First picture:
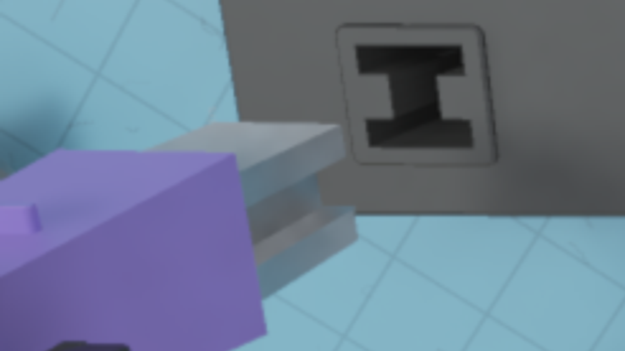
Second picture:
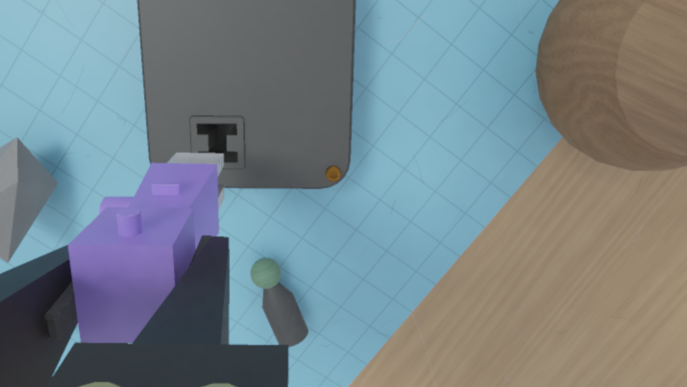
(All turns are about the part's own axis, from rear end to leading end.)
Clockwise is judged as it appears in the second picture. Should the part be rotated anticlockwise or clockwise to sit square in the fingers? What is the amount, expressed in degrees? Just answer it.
0°
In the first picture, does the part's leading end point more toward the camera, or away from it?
away
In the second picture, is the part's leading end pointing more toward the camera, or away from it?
away
